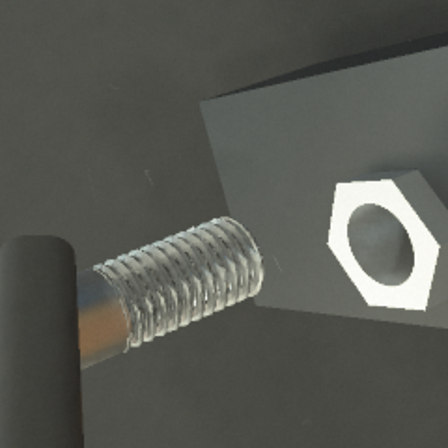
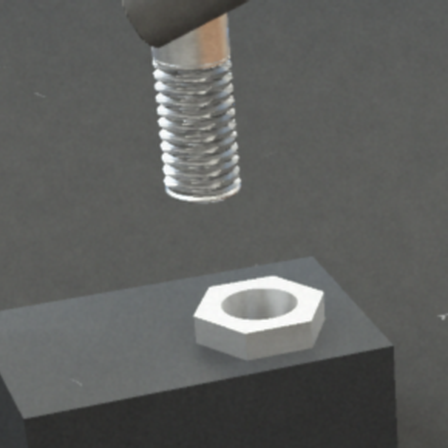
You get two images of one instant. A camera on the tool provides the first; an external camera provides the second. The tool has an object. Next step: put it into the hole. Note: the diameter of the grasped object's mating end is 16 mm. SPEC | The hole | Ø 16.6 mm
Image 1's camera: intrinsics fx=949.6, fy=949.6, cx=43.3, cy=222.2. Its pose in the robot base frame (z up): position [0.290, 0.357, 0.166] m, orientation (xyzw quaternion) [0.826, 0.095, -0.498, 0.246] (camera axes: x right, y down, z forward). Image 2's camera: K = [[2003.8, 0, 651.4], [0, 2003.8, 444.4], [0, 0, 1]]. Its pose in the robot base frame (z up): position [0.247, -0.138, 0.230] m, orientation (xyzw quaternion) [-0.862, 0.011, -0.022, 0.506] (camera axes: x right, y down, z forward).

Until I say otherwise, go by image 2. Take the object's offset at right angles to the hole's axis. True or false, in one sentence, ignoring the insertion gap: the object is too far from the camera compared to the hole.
True, it is too far from the camera.

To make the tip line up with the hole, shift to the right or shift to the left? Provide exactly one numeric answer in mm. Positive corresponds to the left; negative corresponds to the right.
-9.7
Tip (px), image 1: (238, 255)
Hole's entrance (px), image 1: (379, 245)
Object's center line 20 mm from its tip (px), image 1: (149, 291)
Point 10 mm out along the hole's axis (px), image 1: (339, 262)
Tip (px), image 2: (203, 190)
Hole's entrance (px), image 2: (259, 303)
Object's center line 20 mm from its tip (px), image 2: (195, 99)
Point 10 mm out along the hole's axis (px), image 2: (256, 261)
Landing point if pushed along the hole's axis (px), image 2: (213, 298)
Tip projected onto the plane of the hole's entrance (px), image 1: (340, 213)
